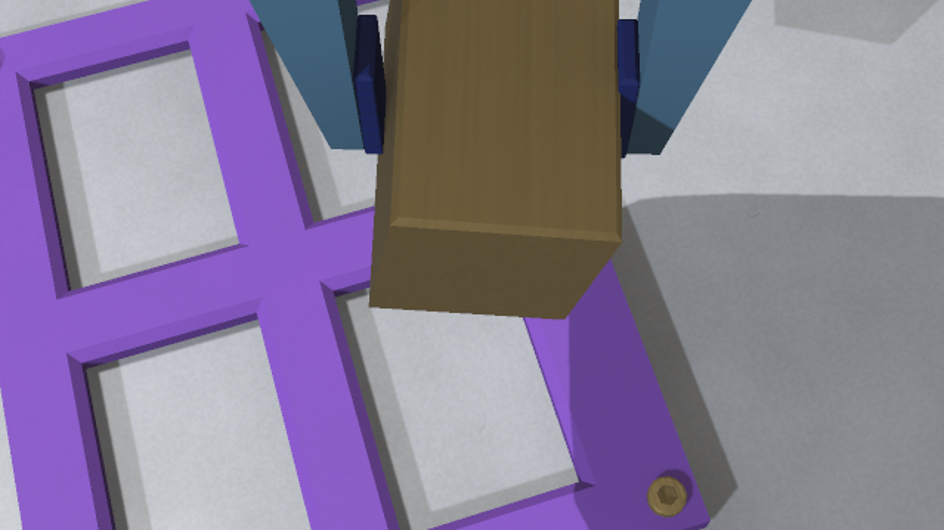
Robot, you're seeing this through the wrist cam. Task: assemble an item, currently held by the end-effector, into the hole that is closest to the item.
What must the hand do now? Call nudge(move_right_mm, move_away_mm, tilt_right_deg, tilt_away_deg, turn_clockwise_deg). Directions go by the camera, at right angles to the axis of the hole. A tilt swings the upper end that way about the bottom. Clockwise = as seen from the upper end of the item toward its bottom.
nudge(-3.8, -3.9, -8, 5, -18)
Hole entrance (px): (452, 379)
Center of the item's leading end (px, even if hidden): (471, 170)
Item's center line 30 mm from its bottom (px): (509, 67)
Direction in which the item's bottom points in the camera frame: [-0.15, 0.39, 0.91]
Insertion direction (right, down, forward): [0.00, 0.47, 0.88]
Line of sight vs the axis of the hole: 18°
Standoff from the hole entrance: 0.0704 m
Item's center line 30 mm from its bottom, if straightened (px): (468, 44)
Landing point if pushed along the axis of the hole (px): (474, 355)
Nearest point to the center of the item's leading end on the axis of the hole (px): (441, 199)
